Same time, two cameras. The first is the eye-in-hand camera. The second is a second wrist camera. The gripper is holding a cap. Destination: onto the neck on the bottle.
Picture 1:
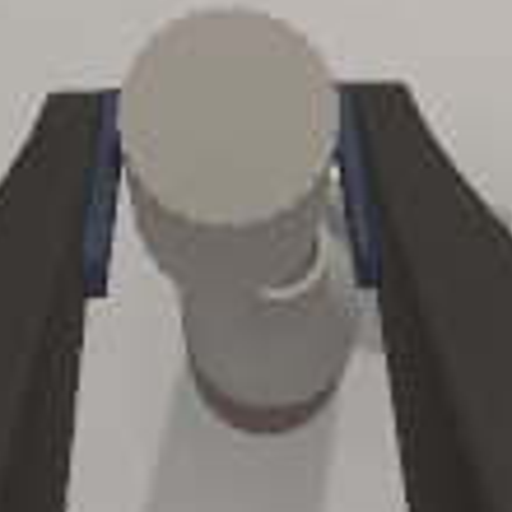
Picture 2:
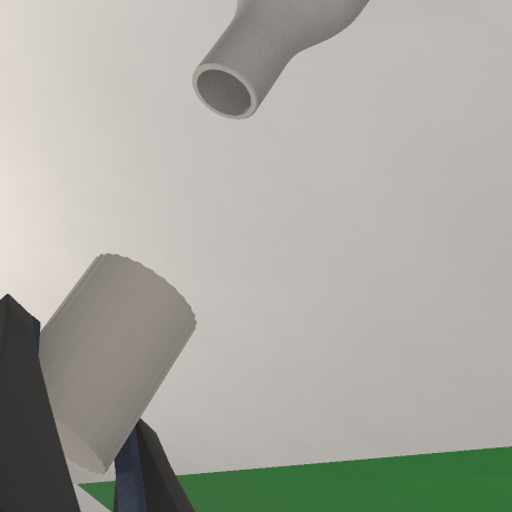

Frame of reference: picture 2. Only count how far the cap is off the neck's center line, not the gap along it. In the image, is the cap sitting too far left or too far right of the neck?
Right

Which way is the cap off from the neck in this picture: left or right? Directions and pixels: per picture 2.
right

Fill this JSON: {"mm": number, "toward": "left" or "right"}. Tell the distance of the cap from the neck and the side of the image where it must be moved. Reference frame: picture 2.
{"mm": 10.1, "toward": "left"}

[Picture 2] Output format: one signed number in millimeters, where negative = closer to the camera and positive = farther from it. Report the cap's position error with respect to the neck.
-4.3
